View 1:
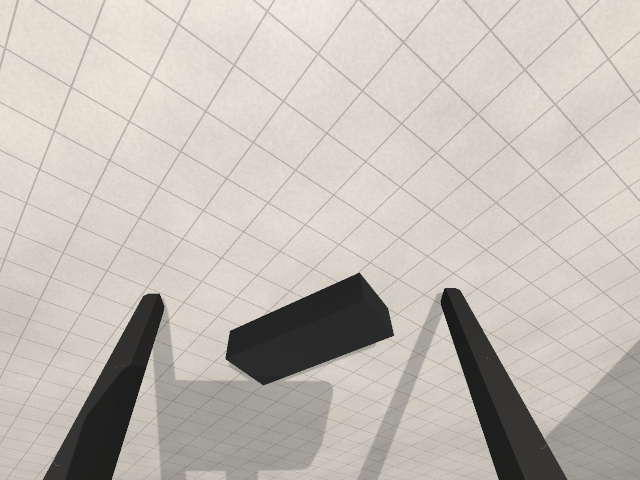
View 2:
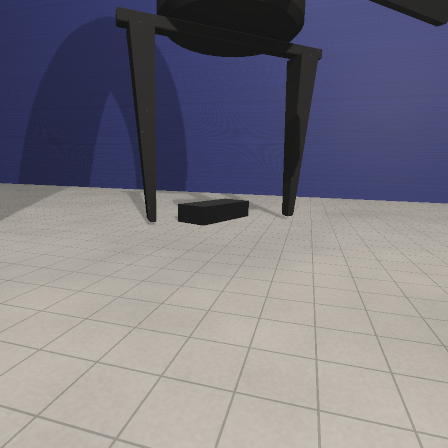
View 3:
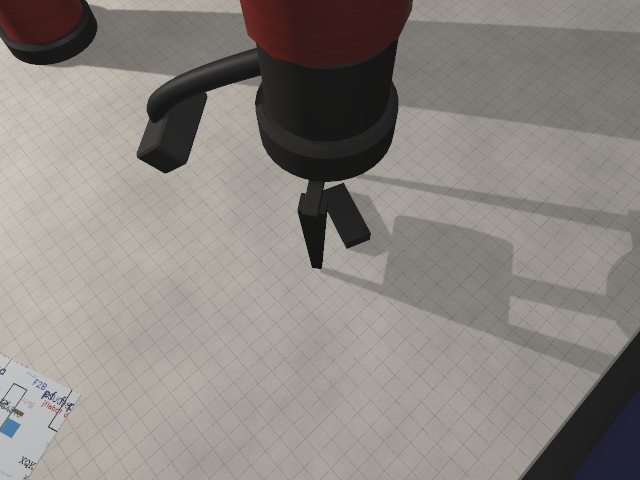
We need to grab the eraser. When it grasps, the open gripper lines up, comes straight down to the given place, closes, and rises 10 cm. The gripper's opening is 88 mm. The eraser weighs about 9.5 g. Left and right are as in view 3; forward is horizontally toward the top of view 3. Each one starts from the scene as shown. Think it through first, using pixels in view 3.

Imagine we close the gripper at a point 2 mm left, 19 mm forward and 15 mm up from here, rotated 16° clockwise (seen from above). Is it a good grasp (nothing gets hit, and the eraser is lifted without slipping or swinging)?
Open fingertips: [298, 228] and [346, 145]
Their height above the table: 18 mm
Way in: clear.
Between the pads: nothing. They close 7 mm short of it.
Answer: No.

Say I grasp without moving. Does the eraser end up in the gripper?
Open fingertips: [317, 264] and [335, 171]
Their height above the table: 3 mm
Way in: clear.
The fingers overlap it by 9 mm from their tips.
They meet a corner or a slope.
That's too steep for friction to hold.
Answer: No.

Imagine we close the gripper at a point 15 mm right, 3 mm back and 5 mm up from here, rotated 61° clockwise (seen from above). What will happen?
Open fingertips: [293, 232] and [395, 199]
Their height above the table: 7 mm
Way in: clear.
The fingers overlap it by 4 mm from their tips.
Width at the pads: 20 mm
Once gripped, the pads press on it head-on.
Weight: about 9.5 g
Center of mass: [345, 215], 2 mm horizontally from the middle of where it's gripped
The pads can hold that.
Answer: It's held firmly, and lifts cleanly.

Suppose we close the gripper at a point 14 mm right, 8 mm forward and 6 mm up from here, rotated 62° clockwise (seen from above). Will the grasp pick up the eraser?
Open fingertips: [292, 218] and [395, 188]
Their height above the table: 8 mm
Way in: clear.
The fingers overlap it by 3 mm from their tips.
Width at the pads: 20 mm
Once gripped, the pads press on it head-on.
Weight: about 9.5 g
Center of mass: [345, 215], 9 mm horizontally from the middle of where it's gripped
The pads can hold that.
Answer: Yes.

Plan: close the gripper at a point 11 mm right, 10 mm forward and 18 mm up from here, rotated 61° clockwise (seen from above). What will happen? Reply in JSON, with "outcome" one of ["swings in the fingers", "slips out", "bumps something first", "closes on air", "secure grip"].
Open fingertips: [287, 210] and [391, 177]
Their height above the table: 21 mm
Way in: clear.
Between the pads: nothing. They close 10 mm short of it.
Answer: {"outcome": "closes on air"}

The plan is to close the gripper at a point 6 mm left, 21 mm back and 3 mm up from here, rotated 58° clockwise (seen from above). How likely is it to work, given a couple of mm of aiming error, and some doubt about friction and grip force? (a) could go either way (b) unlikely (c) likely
Open fingertips: [266, 257] and [369, 218]
Their height above the table: 5 mm
Way in: clear.
The fingers overlap it by 6 mm from their tips.
Width at the pads: 25 mm
Once gripped, the pads press on it about 10° from head-on.
Weight: about 9.5 g
Center of mass: [345, 215], 10 mm horizontally from the middle of where it's gripped
The pads can hold that.
Answer: c
